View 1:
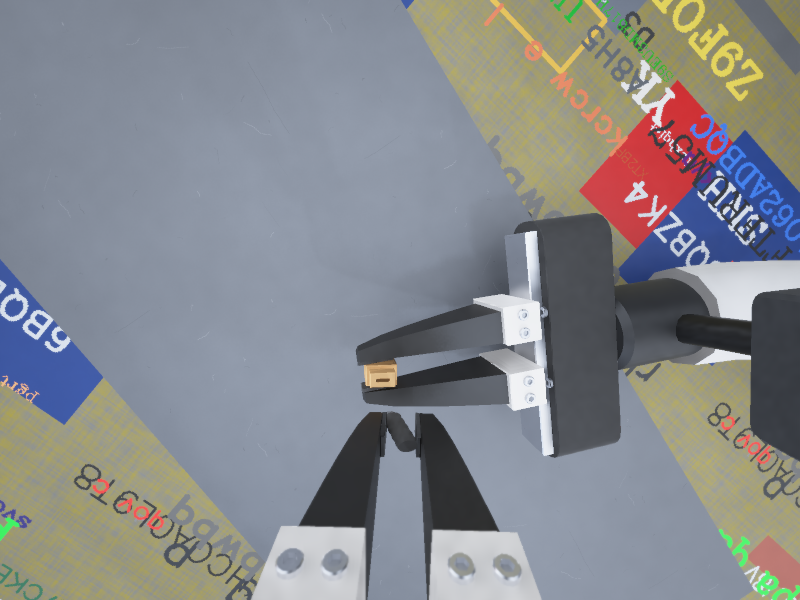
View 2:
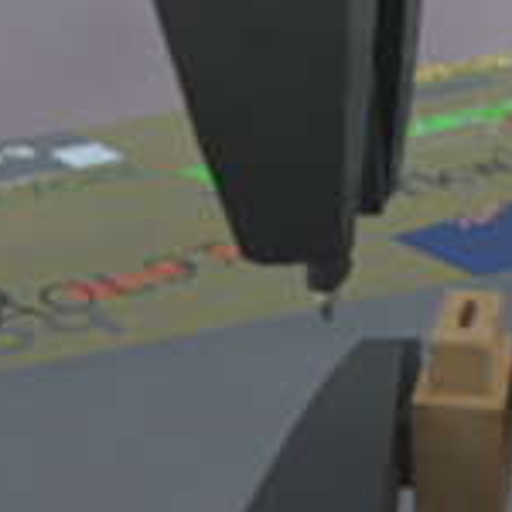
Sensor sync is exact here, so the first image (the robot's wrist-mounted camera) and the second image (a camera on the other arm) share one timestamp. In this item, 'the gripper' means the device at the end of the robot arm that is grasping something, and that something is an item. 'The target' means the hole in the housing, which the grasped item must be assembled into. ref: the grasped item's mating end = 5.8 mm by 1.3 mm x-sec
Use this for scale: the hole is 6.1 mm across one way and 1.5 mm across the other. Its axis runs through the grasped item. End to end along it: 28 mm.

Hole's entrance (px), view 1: (383, 380)
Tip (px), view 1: (388, 412)
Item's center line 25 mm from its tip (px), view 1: (405, 441)
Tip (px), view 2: (331, 311)
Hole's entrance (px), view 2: (467, 313)
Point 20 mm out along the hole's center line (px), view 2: (467, 136)
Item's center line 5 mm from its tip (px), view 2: (329, 271)
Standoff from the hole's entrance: 0.4 mm
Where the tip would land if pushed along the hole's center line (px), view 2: (331, 314)
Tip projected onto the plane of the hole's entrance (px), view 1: (388, 412)
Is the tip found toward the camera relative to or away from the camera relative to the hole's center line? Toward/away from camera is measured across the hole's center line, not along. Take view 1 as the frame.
Away
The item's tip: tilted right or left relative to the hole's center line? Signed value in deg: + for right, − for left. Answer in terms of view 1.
-7
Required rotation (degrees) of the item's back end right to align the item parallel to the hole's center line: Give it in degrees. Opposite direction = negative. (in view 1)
-7
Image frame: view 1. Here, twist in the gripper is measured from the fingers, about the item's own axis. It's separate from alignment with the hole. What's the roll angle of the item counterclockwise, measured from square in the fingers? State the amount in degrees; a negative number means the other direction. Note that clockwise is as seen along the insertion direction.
1
